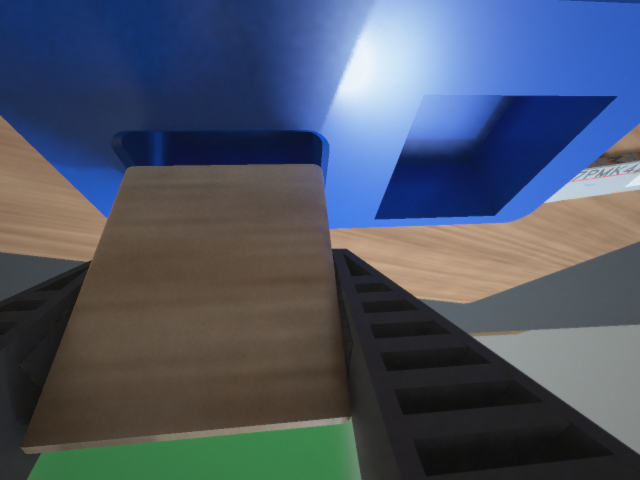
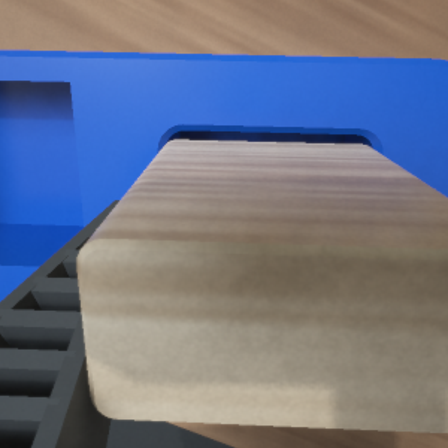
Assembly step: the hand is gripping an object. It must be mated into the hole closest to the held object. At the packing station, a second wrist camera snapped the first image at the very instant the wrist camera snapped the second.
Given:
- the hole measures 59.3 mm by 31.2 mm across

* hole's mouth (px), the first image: [232, 175]
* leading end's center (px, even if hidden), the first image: [235, 194]
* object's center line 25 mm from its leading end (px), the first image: [228, 264]
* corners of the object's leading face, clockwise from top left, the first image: [126, 166], [319, 163], [315, 215], [165, 220]
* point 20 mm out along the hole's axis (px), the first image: [227, 225]
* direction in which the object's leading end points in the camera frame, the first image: [-0.08, -0.86, 0.51]
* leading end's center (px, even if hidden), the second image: [265, 191]
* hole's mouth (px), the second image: [267, 187]
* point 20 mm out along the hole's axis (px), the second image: [273, 211]
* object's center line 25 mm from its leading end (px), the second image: [274, 227]
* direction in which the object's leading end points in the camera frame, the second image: [0.03, -0.33, 0.94]
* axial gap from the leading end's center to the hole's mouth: 7.4 mm
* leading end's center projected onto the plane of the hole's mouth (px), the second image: [263, 183]
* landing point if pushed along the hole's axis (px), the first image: [236, 178]

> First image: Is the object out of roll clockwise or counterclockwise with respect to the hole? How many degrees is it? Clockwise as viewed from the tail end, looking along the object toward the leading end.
0°

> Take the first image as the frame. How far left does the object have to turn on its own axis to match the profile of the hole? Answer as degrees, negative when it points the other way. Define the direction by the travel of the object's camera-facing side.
0
